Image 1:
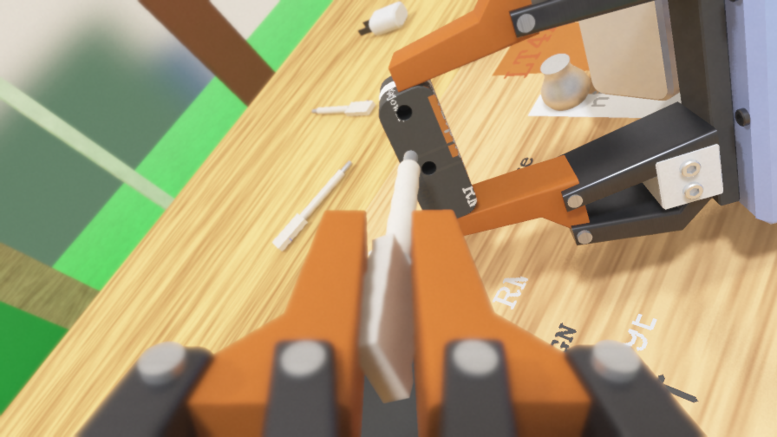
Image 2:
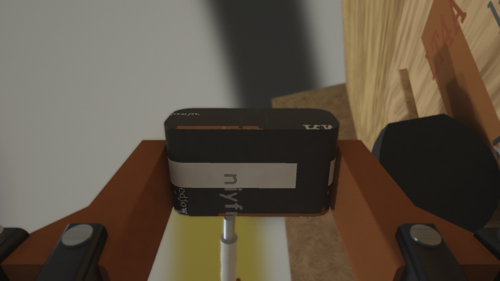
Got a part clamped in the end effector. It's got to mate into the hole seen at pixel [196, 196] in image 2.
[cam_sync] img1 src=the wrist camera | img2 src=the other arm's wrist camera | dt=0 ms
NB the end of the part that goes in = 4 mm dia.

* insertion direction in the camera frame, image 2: [0.00, -0.92, -0.38]
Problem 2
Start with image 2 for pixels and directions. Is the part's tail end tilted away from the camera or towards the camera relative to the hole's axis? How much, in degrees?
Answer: away, 5°
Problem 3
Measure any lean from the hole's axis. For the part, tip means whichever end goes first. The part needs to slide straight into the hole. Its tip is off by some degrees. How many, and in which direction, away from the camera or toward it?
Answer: 5 degrees, toward the camera.
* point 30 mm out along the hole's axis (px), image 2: x=202, y=267
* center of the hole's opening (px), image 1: x=404, y=112
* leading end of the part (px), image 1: x=410, y=156
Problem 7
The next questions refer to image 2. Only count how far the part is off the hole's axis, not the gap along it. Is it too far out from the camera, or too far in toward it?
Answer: Too far out from the camera, 0.9 mm.
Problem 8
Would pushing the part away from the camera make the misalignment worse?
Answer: Yes
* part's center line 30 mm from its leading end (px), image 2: x=228, y=275
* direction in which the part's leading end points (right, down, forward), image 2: [0.04, -0.89, -0.46]
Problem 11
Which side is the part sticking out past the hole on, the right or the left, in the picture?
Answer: right
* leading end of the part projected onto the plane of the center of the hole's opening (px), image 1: x=409, y=144
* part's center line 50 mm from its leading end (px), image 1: x=397, y=252
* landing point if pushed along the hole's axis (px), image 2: x=228, y=192
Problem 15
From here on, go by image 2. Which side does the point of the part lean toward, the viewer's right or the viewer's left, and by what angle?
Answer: The viewer's right, 2°
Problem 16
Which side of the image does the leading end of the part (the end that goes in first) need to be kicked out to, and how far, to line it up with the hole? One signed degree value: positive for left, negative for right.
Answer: 2°
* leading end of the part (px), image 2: x=229, y=216
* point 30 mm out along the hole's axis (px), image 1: x=408, y=149
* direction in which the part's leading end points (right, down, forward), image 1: [0.09, -0.48, 0.87]
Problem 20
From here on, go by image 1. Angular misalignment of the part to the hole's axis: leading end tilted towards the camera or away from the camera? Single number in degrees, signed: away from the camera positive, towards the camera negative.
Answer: 1
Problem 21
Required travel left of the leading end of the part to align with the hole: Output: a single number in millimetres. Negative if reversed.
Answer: 0.5
